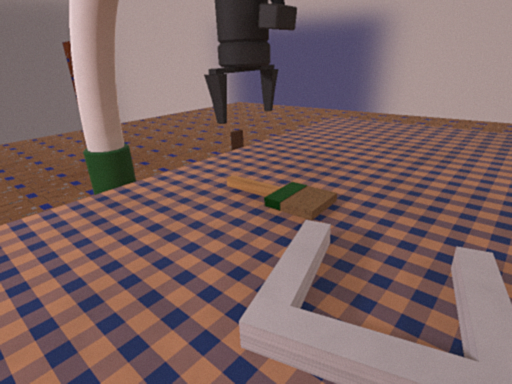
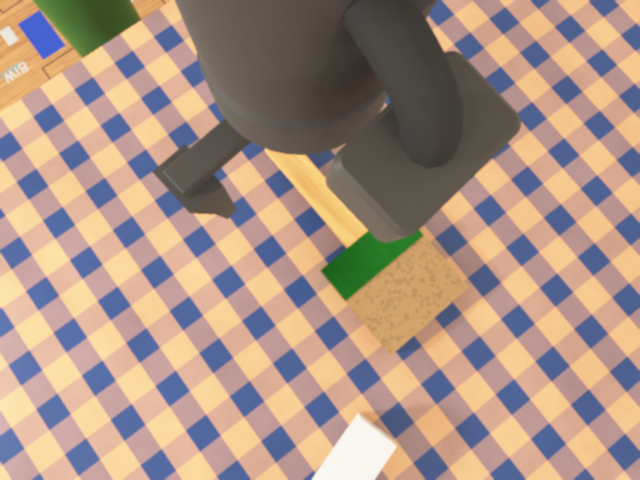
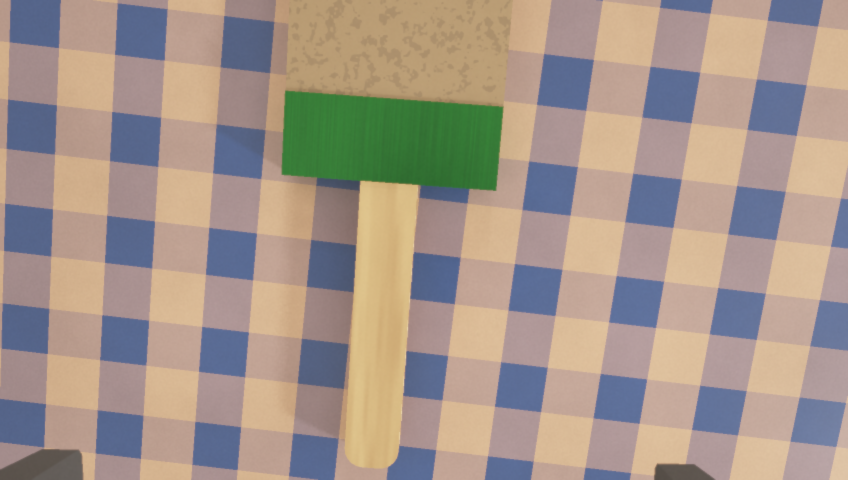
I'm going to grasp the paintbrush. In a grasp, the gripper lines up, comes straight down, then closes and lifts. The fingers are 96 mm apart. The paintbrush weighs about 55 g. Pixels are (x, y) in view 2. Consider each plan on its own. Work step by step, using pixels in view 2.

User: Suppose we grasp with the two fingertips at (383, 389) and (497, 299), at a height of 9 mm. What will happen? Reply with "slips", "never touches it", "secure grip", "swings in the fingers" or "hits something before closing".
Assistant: Way in: clear.
Between the pads: nothing. They close 9 mm to the side of it.
Answer: never touches it

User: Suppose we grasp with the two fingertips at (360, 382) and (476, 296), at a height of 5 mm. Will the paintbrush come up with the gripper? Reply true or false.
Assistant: Way in: clear.
The fingers overlap it by 7 mm from their tips.
They only catch its edge, so the first finger pushes it aside.
Answer: false
